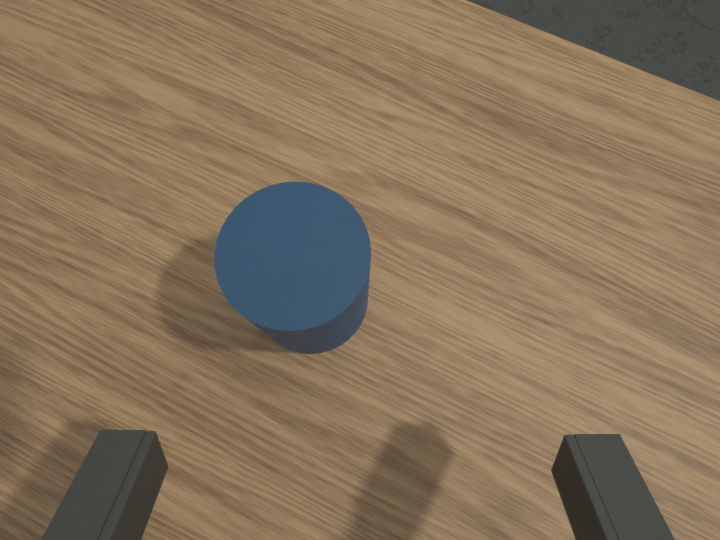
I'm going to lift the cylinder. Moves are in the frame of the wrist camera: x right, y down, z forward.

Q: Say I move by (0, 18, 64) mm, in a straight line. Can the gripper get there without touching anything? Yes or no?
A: No

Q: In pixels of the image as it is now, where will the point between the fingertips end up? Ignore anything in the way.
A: (359, 435)

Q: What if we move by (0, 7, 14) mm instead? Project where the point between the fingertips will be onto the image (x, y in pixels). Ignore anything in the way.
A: (359, 458)

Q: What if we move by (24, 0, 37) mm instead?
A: (434, 406)

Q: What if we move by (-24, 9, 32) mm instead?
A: (280, 442)

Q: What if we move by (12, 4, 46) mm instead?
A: (395, 411)
